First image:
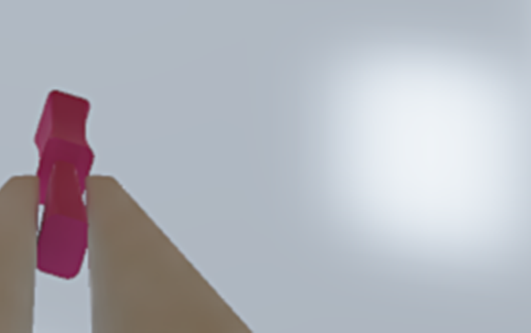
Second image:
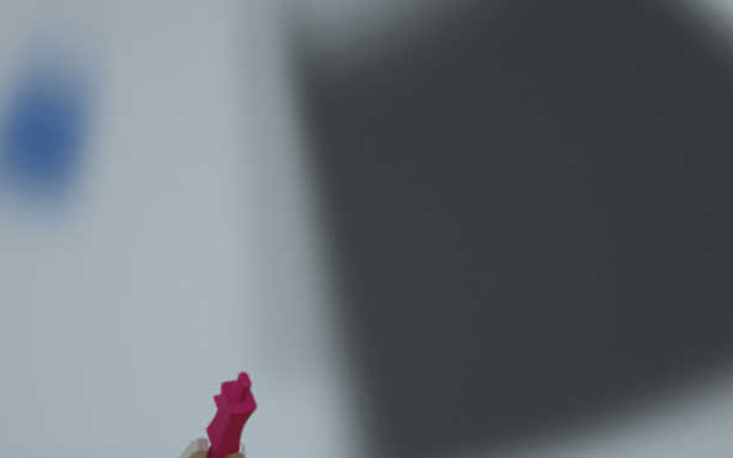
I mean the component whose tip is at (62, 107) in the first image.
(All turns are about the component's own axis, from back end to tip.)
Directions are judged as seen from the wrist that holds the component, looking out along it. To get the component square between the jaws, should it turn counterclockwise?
Yes
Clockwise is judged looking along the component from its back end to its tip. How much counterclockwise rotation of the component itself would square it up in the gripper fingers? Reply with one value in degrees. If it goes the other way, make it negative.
17
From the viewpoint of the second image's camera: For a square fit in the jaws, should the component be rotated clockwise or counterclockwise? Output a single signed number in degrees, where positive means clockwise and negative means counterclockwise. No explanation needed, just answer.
17
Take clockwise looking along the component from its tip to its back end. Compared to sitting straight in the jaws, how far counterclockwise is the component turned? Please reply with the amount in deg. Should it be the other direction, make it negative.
17
